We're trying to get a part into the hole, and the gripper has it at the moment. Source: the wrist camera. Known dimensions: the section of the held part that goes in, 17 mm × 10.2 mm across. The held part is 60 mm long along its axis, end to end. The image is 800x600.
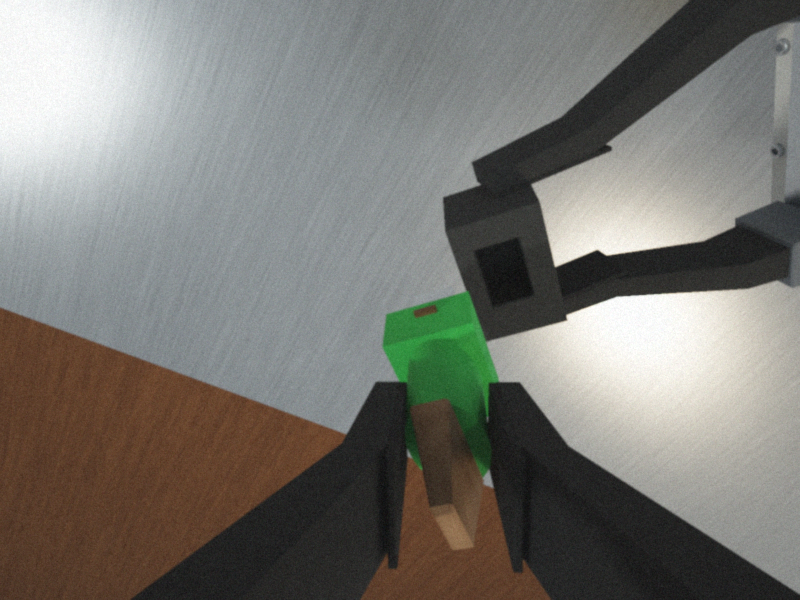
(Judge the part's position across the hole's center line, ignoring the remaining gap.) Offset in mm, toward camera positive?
-5.0 mm
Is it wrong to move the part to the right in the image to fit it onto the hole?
No
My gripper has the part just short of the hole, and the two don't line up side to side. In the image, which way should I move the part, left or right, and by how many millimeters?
Right, 17.5 mm
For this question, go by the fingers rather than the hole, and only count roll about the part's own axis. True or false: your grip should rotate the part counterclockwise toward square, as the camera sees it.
False
